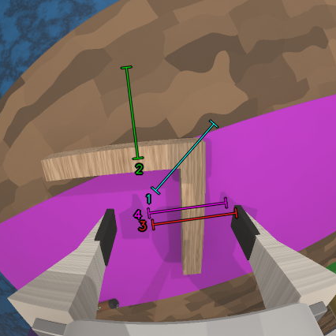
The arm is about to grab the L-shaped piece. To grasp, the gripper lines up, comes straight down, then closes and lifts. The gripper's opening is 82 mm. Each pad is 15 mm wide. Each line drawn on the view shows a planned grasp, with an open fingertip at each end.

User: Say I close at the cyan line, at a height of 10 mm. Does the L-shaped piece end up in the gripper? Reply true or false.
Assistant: true
